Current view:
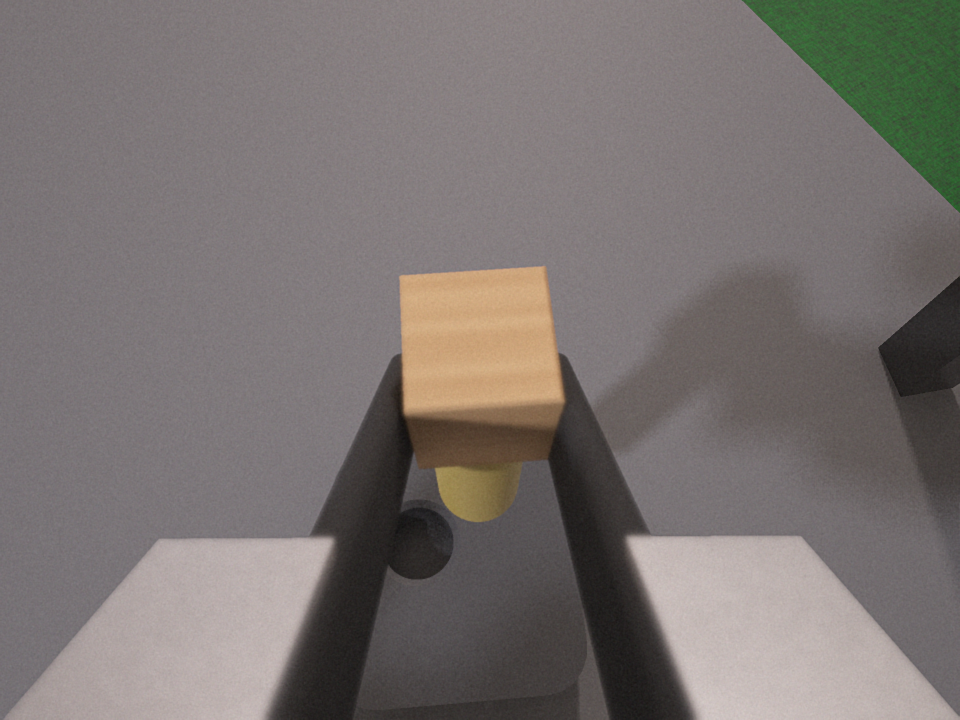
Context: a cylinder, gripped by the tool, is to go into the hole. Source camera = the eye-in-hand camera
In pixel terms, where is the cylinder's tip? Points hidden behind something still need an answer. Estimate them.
(478, 484)
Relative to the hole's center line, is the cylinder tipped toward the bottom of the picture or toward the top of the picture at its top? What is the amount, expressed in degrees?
0 deg
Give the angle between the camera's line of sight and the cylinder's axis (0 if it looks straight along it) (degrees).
15 deg
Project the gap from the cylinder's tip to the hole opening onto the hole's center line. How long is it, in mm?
Can't tell exactly when looking along the axis: about 27 to 49 mm. A look from the side would help.
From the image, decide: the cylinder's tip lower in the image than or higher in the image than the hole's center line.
higher
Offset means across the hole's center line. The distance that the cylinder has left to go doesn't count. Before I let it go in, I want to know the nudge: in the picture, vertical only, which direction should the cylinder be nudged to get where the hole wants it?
Down
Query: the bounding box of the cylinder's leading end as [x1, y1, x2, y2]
[447, 454, 509, 515]
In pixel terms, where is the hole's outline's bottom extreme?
(416, 578)
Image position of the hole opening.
(417, 541)
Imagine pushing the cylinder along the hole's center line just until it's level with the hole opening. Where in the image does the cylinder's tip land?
(478, 521)
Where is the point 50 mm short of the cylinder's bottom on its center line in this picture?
(478, 408)
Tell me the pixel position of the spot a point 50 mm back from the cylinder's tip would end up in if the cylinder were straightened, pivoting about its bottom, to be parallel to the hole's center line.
(477, 409)
